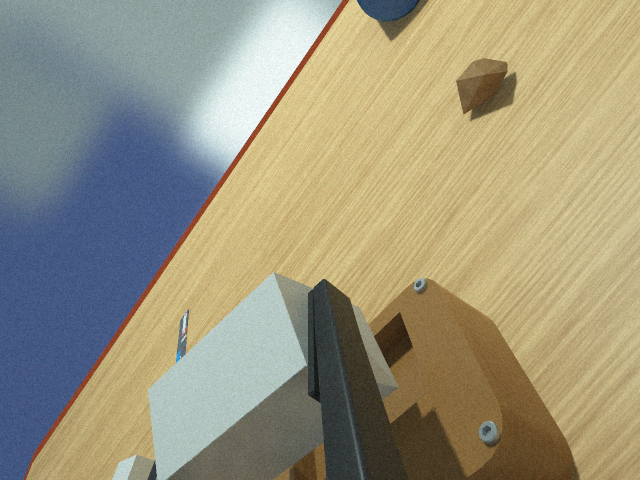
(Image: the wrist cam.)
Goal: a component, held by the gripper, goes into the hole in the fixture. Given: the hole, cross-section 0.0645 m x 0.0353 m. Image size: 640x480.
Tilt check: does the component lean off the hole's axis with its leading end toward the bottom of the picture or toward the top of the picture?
Up
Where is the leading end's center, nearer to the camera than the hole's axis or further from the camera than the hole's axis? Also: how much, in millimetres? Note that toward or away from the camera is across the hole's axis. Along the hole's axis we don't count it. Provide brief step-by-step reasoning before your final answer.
Leading end at (312, 396), hole at (349, 405)
Gap along the axis ≈ 16.8 mm
Pushed straight in, it lands at (351, 414)
Its miss has a component of 5.0 px nearer to the camera
Scale that way ≈ 1.74 px/mm
Offset = 5.0 / 1.74 = 2.9 mm
Final answer: Nearer, 2.9 mm
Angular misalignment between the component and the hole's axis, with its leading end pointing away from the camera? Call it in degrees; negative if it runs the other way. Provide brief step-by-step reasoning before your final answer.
If it were straight, the component would be seen about 59° from end-on
It's seen about 42° from end-on
Its rear end leans 59 - 42 = 17° nearer to the camera, so its leading end points further from the camera
Final answer: 17
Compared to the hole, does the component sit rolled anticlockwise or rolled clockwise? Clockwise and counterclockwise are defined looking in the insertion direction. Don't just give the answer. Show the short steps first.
Across its leading end, its midline runs from (299, 357) to (327, 439)
Matched to the hole, that would run from (298, 358) to (328, 438)
So it's rolled about 2° clockwise
Final answer: Clockwise
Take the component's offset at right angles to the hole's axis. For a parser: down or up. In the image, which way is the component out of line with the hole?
down
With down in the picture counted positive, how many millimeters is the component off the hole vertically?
2.4 mm
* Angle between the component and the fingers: 65 degrees
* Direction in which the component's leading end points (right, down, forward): [0.64, 0.35, 0.68]
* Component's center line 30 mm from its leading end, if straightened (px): (234, 360)
